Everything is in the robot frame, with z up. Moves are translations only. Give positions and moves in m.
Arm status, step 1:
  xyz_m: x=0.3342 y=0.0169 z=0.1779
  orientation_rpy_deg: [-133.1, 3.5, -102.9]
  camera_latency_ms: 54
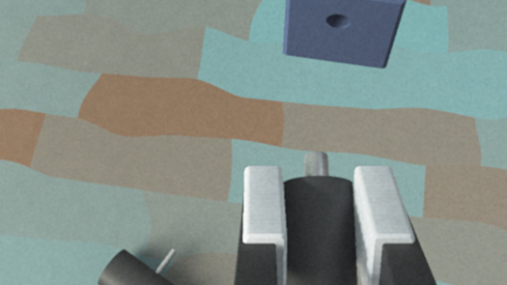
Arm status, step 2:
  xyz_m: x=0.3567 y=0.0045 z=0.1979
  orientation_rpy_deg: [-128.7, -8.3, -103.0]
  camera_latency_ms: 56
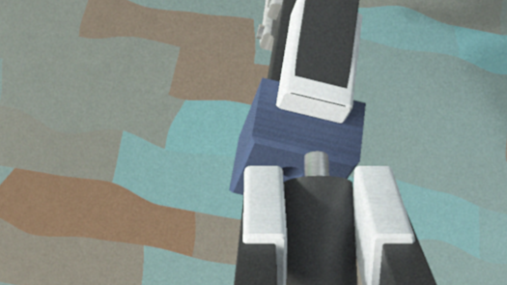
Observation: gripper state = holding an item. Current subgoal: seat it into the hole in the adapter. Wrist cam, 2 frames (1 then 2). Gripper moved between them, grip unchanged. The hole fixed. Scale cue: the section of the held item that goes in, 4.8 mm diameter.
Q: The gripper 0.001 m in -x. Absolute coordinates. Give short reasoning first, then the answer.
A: Now at x=0.3567 y=0.0045 z=0.1979
Move by x=-0.0010 y=0.0000 z=0.0000
x: 0.3567 - 0.0010 = 0.3557
y: 0.0045 + 0.0000 = 0.0045
z: 0.1979 + 0.0000 = 0.1979
Answer: x=0.3557 y=0.0045 z=0.1979
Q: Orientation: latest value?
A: [-128.7, -8.3, -103.0]
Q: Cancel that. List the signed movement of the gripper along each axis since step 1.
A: x=0.0225 y=-0.0124 z=0.0200
